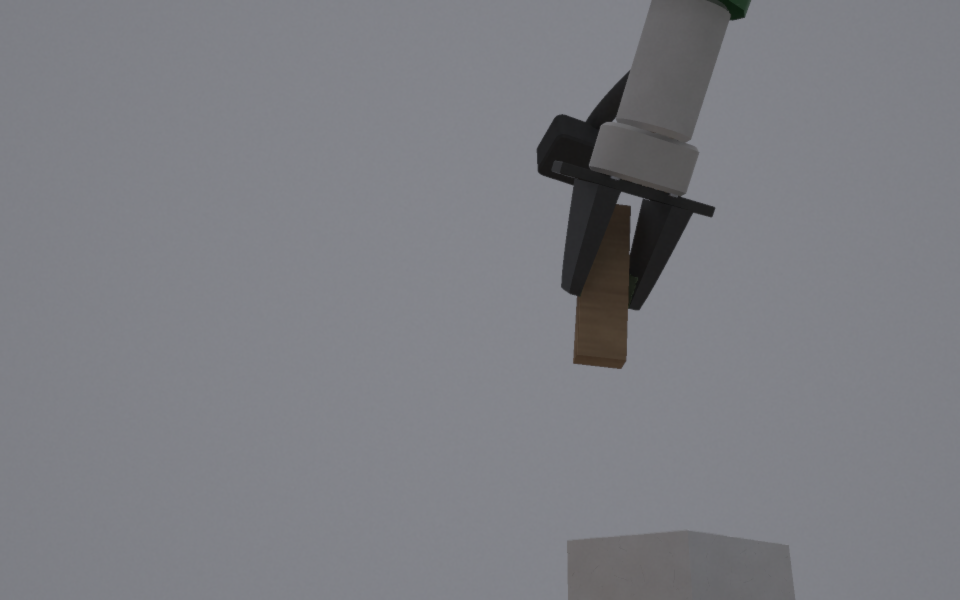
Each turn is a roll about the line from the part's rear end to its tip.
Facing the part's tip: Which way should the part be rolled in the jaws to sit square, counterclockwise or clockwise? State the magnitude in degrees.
clockwise, 17°
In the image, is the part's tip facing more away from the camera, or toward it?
toward
